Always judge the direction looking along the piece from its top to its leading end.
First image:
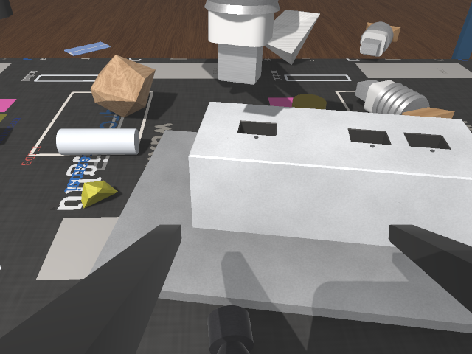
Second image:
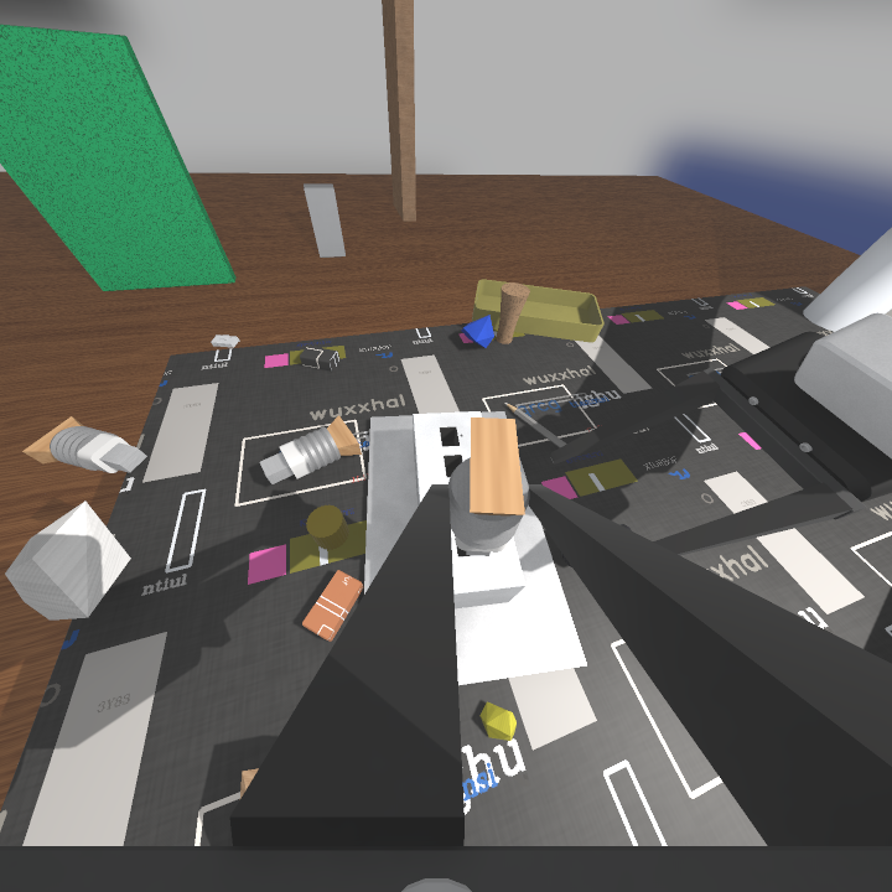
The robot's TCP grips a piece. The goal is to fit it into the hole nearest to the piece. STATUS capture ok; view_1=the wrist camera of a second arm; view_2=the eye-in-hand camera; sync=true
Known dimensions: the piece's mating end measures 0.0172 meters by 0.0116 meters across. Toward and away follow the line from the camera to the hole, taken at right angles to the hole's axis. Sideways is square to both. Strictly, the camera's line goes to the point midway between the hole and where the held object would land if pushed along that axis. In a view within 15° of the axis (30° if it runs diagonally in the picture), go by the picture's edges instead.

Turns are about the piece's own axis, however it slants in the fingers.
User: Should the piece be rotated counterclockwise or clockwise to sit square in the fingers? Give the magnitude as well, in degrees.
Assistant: 3° counterclockwise
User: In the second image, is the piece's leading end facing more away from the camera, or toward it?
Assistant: away
